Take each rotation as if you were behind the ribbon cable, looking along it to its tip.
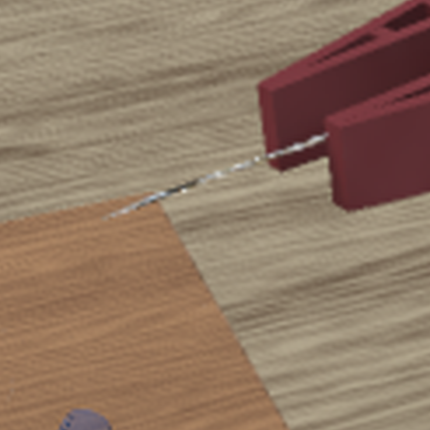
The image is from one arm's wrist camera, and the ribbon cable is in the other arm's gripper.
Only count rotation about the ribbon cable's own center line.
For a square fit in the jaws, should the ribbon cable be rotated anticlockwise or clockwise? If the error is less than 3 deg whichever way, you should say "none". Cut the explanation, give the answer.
anticlockwise

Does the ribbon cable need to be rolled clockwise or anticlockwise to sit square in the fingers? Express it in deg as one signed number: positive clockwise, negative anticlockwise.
-30
